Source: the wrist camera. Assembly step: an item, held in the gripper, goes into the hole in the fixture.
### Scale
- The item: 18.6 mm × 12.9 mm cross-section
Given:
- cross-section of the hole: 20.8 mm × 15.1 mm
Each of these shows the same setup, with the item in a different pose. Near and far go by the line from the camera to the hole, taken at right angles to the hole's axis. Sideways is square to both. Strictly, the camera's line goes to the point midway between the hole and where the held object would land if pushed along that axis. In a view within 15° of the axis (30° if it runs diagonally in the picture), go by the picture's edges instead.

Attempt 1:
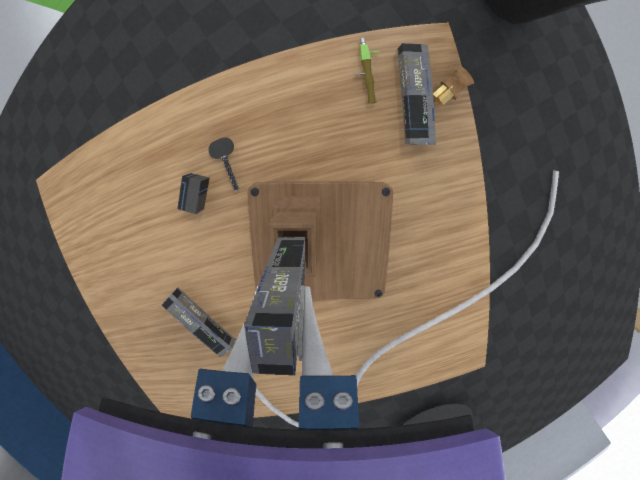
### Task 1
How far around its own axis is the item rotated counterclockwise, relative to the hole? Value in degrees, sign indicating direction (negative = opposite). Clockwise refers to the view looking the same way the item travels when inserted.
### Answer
0.0
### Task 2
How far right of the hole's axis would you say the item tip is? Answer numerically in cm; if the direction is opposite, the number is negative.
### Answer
0.0
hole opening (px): (292, 251)
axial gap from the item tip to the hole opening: 0.5 cm

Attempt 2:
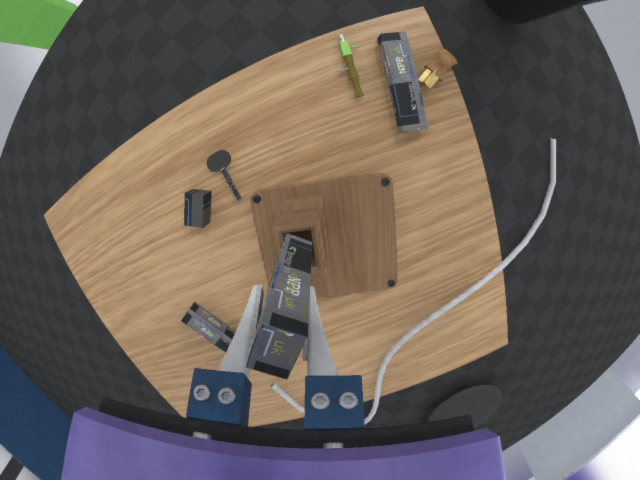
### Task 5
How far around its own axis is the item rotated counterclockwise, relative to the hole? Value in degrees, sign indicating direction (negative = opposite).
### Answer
-28.6
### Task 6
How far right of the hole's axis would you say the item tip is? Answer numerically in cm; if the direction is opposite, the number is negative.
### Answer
-0.3
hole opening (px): (299, 251)
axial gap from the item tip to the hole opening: 0.8 cm

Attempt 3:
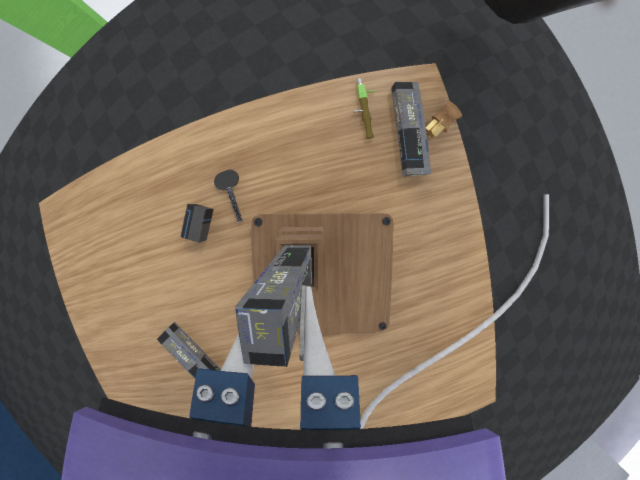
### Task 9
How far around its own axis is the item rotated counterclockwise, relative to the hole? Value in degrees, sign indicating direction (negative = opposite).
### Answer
1.1
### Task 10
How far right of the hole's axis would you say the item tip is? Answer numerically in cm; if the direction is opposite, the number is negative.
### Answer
0.0
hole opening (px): (298, 268)
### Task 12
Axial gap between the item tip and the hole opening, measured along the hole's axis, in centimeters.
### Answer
Unclear when looking along the axis: probably 0 to 1.5 cm. A look from the side would help.

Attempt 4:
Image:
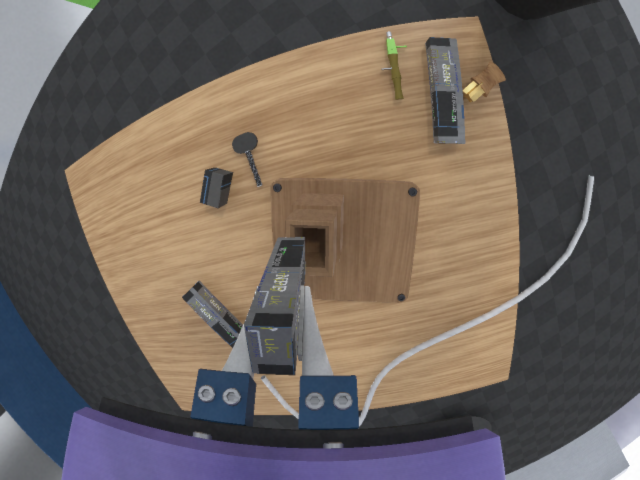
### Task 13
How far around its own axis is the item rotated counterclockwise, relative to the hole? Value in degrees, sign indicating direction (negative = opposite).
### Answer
0.0
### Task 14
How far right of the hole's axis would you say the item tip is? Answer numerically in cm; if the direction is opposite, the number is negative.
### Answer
-0.6
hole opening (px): (309, 249)
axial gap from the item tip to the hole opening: 0.2 cm

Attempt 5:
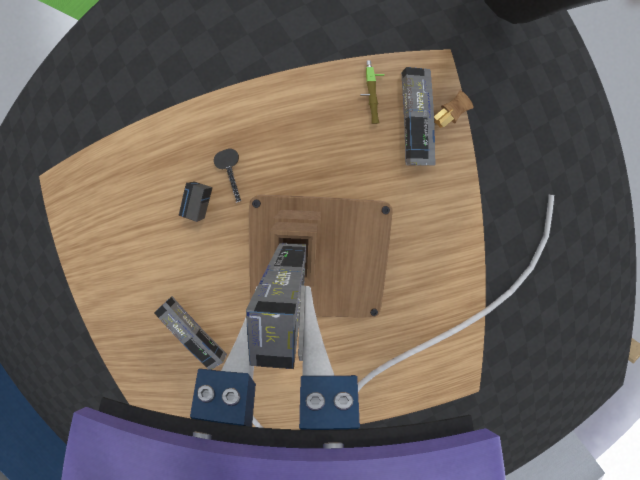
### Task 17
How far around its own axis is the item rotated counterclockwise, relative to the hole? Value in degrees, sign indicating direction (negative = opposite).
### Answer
0.0
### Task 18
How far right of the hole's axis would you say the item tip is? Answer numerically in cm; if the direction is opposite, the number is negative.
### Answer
0.0
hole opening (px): (292, 259)
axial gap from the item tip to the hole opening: 0.4 cm

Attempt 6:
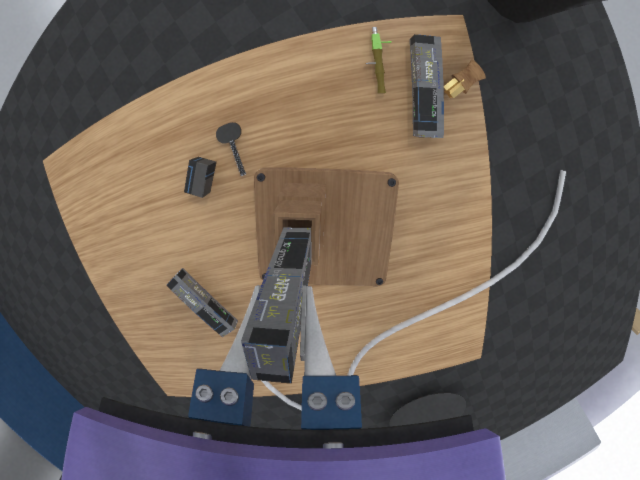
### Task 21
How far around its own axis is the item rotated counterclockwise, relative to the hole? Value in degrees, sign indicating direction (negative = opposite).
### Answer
1.8
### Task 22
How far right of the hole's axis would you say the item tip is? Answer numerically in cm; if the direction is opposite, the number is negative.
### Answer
0.1
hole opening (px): (296, 240)
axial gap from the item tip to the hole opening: 1.0 cm

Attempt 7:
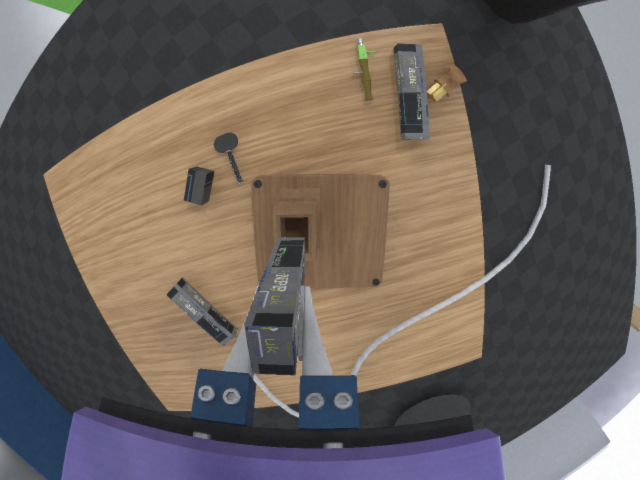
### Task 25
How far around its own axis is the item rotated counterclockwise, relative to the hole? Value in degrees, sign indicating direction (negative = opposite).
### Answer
0.0
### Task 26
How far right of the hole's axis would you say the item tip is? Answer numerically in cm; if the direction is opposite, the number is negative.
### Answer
0.1
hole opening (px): (294, 236)
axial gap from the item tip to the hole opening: 1.7 cm

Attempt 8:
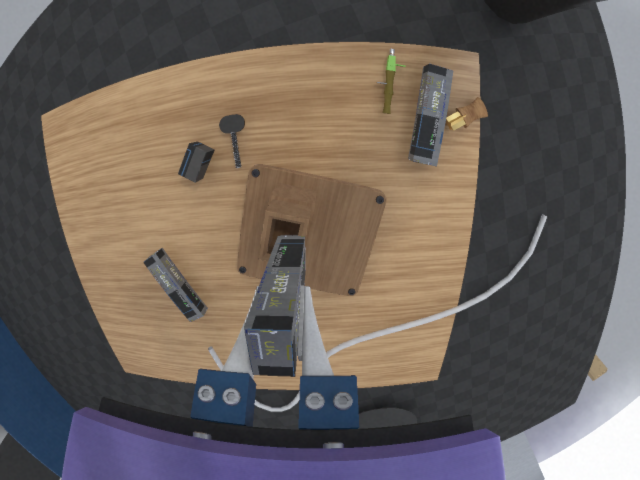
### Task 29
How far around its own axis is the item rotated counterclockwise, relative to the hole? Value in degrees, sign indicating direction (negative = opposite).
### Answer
12.4
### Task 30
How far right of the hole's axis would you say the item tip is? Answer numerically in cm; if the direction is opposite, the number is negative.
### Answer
0.7
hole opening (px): (282, 240)
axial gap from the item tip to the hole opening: 1.4 cm
